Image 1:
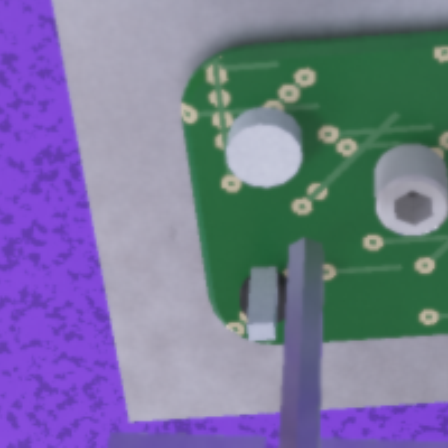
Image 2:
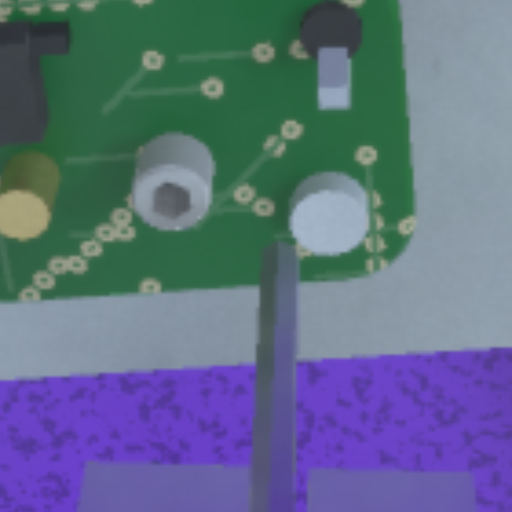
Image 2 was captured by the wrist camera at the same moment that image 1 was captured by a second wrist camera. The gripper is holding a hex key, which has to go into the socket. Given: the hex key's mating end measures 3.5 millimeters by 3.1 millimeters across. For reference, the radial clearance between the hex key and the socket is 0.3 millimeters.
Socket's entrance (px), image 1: (413, 208)
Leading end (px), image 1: (306, 250)
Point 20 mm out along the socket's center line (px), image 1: (425, 364)
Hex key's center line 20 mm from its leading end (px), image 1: (300, 422)
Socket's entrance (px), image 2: (170, 200)
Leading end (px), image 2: (280, 255)
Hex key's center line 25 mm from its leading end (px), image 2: (272, 486)
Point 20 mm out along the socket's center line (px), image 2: (145, 360)
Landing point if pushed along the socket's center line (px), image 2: (282, 206)
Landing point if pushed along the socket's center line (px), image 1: (308, 203)

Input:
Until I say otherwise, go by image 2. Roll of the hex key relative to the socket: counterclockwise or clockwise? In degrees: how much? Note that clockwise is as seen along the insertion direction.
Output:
0°
